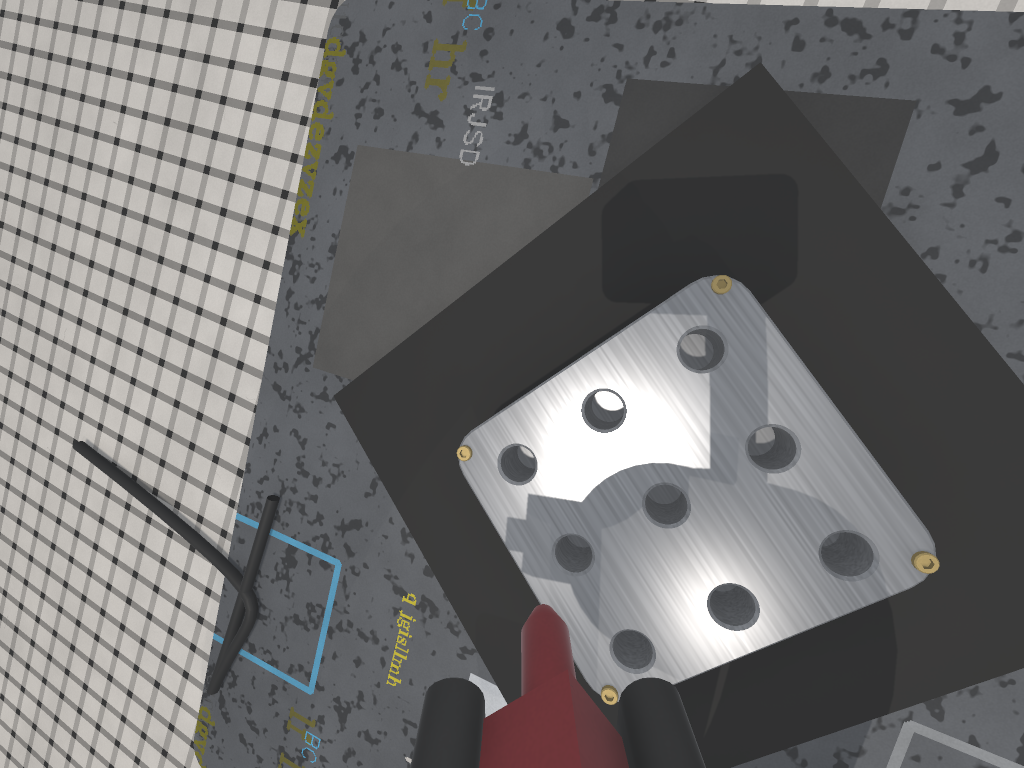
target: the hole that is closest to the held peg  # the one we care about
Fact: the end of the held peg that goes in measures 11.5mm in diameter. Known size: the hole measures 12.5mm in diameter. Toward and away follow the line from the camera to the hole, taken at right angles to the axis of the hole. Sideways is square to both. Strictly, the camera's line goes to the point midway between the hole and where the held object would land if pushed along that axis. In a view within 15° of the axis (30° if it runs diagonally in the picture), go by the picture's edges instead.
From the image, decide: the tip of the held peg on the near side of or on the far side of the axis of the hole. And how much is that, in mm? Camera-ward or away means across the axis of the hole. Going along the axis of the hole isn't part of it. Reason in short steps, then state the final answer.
Tip at (543, 613), hole at (572, 555)
Gap along the axis ≈ 33.8 mm
Pushed straight in, it lands at (566, 557)
Its miss has a component of 4.8 px to the far side
Scale that way ≈ 2.87 px/mm
Offset = 4.8 / 2.87 = 1.7 mm
Answer: far side, 1.7 mm
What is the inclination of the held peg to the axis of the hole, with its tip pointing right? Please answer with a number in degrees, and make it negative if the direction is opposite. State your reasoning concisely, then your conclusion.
Tip at (543, 613)
30 mm back along its center line: (552, 730)
If it were straight, that would be at (507, 702)
The difference has a component of 53.9 px right
At about 5.69 px/mm, that's 53.9 / 5.69 = 9.5 mm
Its tail end leans asin(9.5 / 30) = 18° that way, so its tip points left
Answer: -18
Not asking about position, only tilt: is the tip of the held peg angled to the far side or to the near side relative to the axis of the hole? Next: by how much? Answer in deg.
near side, 3°
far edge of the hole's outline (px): (566, 571)
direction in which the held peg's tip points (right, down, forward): [0.00, -0.19, 0.98]
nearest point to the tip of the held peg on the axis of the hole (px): (551, 611)
